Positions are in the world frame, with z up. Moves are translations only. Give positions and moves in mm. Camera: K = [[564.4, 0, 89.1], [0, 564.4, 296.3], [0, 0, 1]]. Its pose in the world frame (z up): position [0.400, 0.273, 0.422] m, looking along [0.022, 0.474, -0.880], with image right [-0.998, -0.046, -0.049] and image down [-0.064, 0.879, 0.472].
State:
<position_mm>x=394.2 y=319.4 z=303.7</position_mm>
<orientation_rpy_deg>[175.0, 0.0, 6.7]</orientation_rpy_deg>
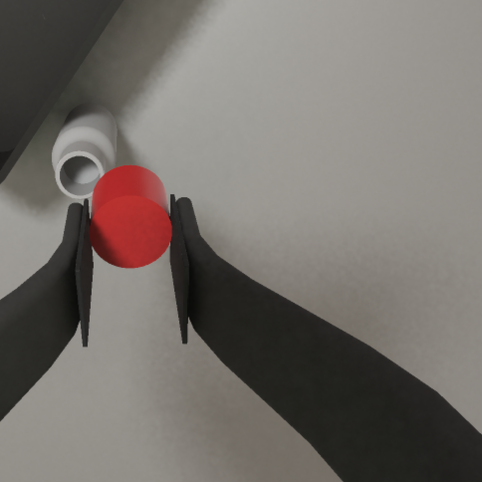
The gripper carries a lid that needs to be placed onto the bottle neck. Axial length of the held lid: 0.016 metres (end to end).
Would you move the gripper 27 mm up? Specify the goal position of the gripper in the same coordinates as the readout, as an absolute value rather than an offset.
x=394.2 y=319.4 z=330.7

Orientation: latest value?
[175.0, 0.0, 6.7]
